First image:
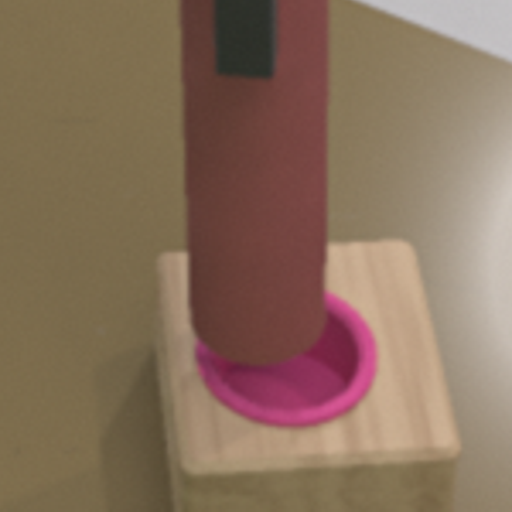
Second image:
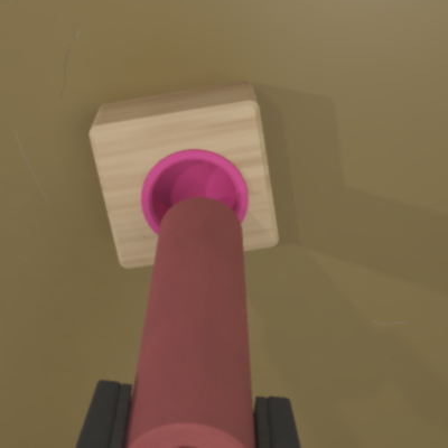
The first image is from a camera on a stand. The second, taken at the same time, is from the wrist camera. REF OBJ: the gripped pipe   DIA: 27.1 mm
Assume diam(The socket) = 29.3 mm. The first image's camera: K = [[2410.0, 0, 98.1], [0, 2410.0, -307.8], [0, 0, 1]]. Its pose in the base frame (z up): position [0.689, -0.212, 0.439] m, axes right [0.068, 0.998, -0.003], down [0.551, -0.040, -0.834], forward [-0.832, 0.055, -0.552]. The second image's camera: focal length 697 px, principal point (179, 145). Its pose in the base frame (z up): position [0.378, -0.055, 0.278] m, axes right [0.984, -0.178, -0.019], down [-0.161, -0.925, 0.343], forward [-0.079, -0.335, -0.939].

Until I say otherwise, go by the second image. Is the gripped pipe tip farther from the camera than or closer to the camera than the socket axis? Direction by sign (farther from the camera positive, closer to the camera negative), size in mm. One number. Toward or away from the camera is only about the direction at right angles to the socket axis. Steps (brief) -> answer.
The second image: leading end at (200, 234), socket at (194, 201)
The first image: leading end at (257, 313), socket at (286, 348)
Let g be the gap along the axis, d the offset away from the second image's camera, and s the offset to the right in the second image
s ≈ 2.0 mm
In the second image it looks 10.6 mm out along the axis: 0.42 g + 0.91 d - 0.01 s = 10.6
In the first image it looks 6.3 mm out along the axis: 0.66 g - 0.02 d - 0.75 s = 6.3
Solving: g = 12.0 mm, d = 6.1 mm
=> +6.1
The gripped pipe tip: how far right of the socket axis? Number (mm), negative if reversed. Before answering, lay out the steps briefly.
Leading end at (200, 234), socket at (194, 201)
Gap along the axis ≈ 11.9 mm
Pushed straight in, it lands at (200, 217)
Its miss has a component of 5.7 px right
Scale that way ≈ 2.94 px/mm
Offset = 5.7 / 2.94 = 1.9 mm
=> +1.9
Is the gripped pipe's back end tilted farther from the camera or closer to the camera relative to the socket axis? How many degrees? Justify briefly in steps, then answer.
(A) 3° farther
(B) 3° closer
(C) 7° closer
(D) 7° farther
If it were straight, the gripped pipe would be seen about 27° from end-on
It's seen about 30° from end-on
Its back end leans 30 - 27 = 3° farther from the camera, so its leading end points closer to the camera
=> A
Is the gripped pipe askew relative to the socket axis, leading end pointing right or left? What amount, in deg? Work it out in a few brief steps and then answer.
Leading end at (200, 234)
50 mm back along its center line: (195, 330)
If it were straight, that would be at (202, 323)
The difference has a component of 7.1 px left
At about 3.87 px/mm, that's 7.1 / 3.87 = 1.8 mm
Its back end leans asin(1.8 / 50) = 2° that way, so its leading end points right
=> 2° right
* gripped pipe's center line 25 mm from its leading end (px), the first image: (256, 219)
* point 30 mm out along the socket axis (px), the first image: (292, 242)
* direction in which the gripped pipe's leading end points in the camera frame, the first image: [0.04, 0.85, 0.52]
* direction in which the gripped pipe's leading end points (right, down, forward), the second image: [0.05, -0.38, 0.92]
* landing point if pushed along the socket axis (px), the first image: (255, 354)
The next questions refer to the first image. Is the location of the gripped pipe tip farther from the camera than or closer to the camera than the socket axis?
closer
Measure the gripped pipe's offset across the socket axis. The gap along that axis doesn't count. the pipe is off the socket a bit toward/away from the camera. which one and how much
toward, 2.0 mm
